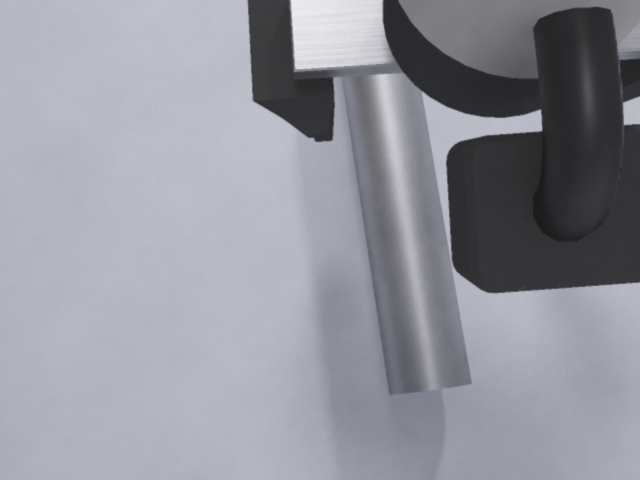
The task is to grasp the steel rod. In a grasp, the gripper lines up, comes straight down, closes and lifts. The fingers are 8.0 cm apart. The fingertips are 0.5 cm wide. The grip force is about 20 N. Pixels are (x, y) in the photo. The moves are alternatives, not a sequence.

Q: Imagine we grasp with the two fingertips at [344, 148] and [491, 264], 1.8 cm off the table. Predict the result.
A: It slips out of the fingers as they lift.

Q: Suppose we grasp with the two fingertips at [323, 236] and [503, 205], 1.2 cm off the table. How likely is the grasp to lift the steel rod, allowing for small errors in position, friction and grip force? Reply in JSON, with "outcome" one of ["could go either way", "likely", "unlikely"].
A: {"outcome": "could go either way"}

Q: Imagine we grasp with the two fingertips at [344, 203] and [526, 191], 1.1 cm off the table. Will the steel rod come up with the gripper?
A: Yes.
